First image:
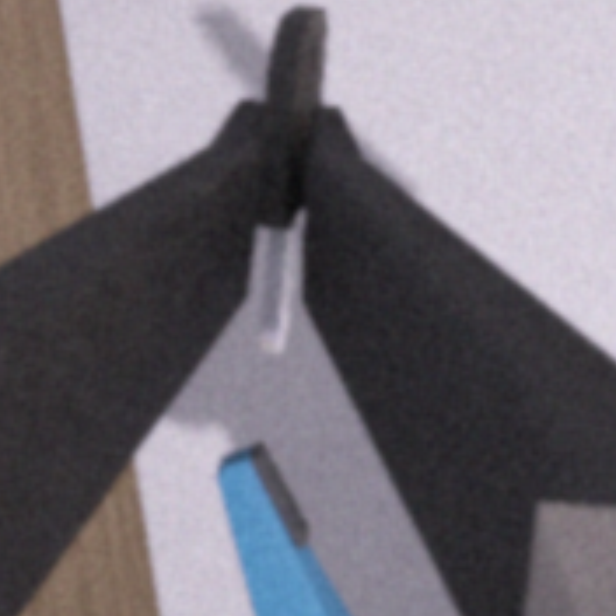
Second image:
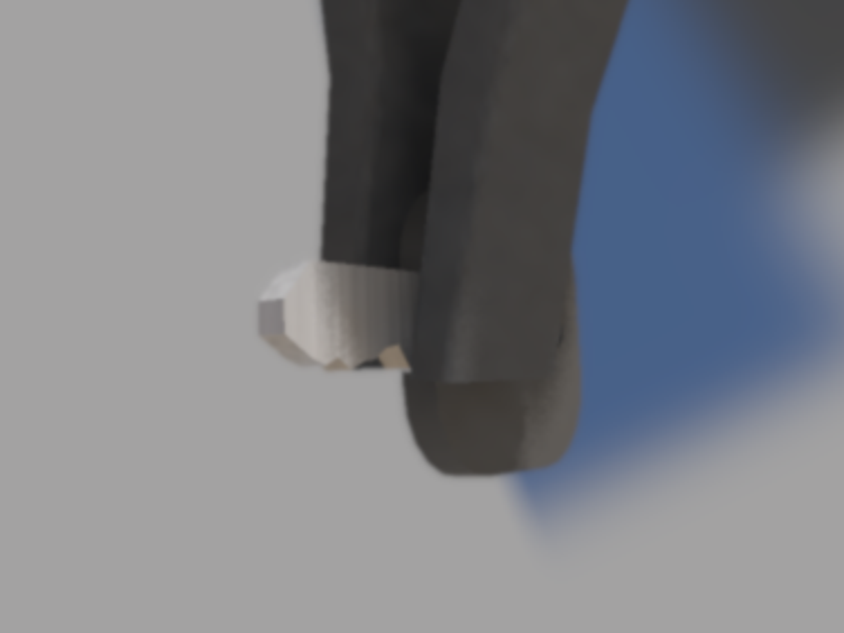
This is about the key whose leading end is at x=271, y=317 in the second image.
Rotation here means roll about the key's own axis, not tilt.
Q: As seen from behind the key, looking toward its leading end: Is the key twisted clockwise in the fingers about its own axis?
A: Yes
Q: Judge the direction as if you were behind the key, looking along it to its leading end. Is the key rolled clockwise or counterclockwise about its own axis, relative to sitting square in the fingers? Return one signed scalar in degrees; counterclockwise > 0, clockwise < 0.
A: -9
